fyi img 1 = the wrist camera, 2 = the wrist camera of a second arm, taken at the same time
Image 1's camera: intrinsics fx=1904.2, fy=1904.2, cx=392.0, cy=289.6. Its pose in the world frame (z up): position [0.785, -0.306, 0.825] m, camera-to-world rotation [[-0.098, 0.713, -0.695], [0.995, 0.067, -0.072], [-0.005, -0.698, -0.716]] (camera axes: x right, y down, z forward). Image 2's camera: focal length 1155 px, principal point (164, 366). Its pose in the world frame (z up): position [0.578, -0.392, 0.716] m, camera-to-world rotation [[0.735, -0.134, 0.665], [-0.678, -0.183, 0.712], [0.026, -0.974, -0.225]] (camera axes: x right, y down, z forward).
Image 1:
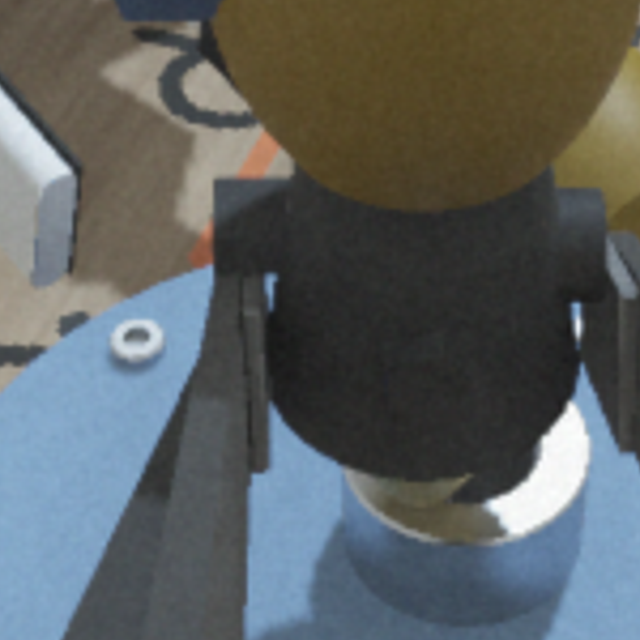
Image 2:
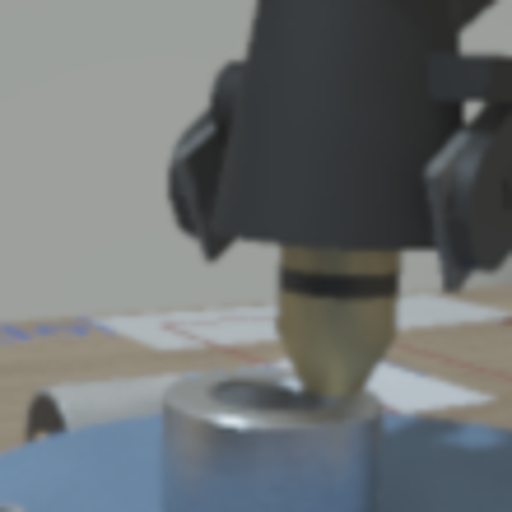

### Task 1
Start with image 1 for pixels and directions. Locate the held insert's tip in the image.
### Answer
(420, 477)

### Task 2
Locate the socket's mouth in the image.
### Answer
(465, 442)

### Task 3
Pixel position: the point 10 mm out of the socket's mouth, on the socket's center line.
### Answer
(467, 372)

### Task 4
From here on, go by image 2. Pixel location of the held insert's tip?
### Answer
(332, 387)

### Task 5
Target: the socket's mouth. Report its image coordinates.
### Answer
(273, 394)

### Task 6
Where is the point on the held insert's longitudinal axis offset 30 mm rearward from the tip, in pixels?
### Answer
(349, 104)

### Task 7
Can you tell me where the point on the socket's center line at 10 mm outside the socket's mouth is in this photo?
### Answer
(277, 303)

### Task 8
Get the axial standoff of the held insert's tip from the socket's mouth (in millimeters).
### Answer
1 mm

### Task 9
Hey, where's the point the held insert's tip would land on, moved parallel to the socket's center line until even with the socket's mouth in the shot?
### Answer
(331, 394)

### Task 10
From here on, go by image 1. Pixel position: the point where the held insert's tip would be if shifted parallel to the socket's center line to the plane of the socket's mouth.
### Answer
(419, 482)

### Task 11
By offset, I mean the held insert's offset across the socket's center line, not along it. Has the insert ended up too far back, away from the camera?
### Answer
No

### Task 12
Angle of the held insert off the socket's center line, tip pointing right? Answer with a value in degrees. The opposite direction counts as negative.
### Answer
0.0

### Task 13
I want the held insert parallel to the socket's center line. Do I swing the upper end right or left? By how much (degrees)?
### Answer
0.0 deg

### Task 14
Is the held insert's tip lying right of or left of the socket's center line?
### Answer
Left

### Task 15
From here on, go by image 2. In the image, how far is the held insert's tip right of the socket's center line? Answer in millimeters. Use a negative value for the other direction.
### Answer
+6

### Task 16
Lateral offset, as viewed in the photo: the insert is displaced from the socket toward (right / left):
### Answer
Right
